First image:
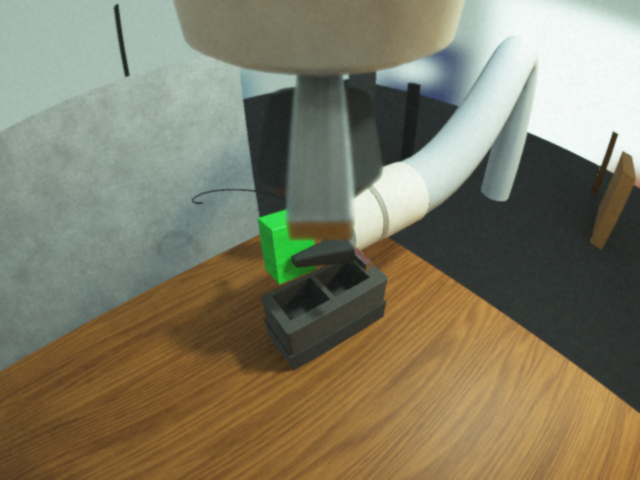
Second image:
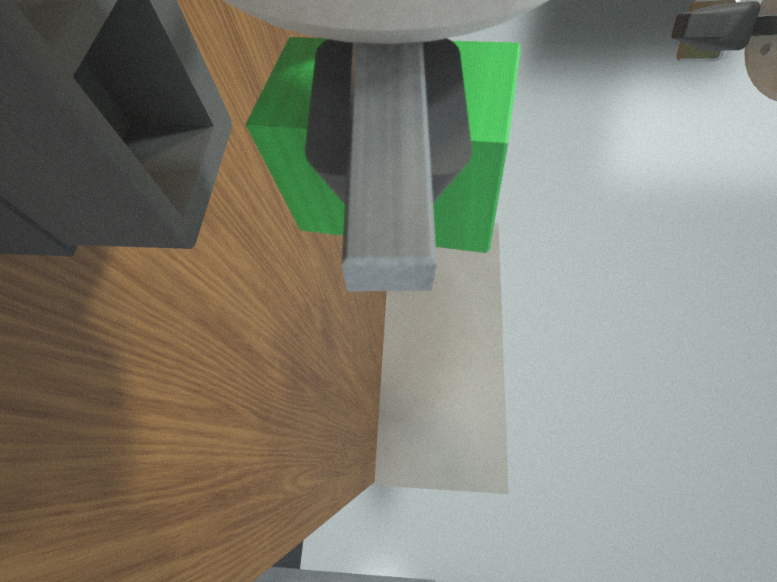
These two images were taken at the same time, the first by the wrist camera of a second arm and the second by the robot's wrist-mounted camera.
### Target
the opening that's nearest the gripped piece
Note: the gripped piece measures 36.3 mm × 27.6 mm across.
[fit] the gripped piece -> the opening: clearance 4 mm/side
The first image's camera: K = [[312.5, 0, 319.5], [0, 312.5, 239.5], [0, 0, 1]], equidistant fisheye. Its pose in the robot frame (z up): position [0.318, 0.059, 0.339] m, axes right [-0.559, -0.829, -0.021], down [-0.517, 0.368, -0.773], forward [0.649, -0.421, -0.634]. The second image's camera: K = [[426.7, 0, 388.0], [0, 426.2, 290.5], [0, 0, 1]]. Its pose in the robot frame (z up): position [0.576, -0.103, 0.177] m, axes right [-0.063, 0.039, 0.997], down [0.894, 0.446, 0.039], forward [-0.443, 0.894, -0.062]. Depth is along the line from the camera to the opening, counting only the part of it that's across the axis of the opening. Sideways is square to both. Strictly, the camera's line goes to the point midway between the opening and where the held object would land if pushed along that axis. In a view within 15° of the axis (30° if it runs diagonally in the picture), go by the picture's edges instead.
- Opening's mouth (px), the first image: (300, 297)
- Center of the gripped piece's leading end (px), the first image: (290, 270)
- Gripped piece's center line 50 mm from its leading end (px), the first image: (284, 219)
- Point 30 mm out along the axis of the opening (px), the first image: (298, 275)
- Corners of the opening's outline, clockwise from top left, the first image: (271, 295), (310, 277), (330, 299), (290, 320)
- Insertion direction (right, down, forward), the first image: [0.02, 0.77, 0.63]
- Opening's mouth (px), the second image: (161, 107)
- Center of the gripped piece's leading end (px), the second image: (293, 142)
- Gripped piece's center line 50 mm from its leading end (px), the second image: (497, 158)
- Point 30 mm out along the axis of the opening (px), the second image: (277, 109)
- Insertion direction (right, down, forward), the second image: [-1.00, -0.04, 0.06]
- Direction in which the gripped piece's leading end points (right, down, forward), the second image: [-0.97, -0.14, 0.20]
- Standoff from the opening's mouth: 34.0 mm
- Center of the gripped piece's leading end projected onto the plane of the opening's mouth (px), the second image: (161, 140)
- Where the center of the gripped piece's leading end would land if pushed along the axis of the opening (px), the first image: (293, 295)

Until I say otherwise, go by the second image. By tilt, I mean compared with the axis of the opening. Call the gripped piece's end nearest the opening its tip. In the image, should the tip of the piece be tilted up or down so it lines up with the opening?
down

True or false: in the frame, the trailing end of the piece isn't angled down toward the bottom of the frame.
False

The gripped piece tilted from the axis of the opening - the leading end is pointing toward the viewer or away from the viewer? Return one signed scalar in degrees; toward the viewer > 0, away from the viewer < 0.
-10

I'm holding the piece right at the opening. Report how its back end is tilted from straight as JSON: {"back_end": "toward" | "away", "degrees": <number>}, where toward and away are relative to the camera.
{"back_end": "toward", "degrees": 10}
